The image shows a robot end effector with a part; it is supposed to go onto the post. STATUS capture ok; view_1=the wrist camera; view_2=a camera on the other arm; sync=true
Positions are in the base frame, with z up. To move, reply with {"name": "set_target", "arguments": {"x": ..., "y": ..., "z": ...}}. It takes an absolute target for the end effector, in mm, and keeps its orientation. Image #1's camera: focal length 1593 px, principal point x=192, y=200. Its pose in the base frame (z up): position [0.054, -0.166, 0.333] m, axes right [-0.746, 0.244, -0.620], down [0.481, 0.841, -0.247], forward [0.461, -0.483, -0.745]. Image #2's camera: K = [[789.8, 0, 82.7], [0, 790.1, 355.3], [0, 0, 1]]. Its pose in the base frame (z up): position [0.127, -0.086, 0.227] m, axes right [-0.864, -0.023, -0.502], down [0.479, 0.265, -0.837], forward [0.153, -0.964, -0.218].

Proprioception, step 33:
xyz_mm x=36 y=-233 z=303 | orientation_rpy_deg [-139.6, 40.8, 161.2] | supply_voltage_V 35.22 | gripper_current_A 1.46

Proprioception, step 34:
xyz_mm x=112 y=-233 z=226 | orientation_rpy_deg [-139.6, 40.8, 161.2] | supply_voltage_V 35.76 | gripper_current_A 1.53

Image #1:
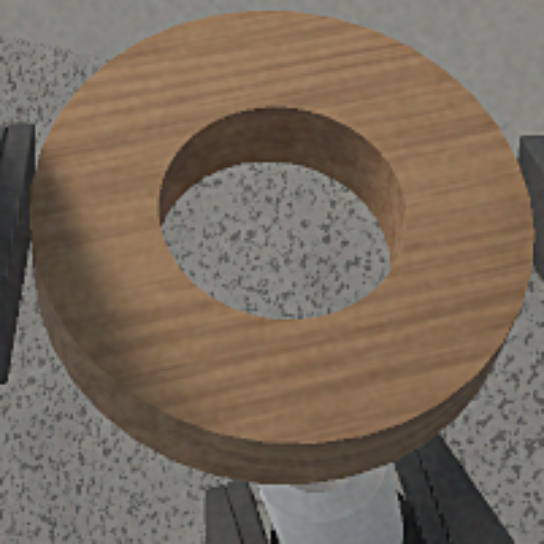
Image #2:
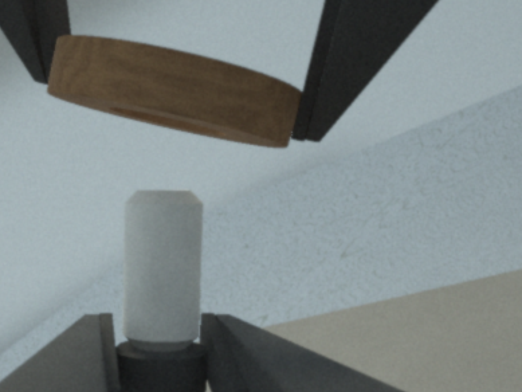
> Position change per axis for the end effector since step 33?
x=76 y=0 z=-77
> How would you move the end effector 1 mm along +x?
{"name": "set_target", "arguments": {"x": 113, "y": -233, "z": 226}}
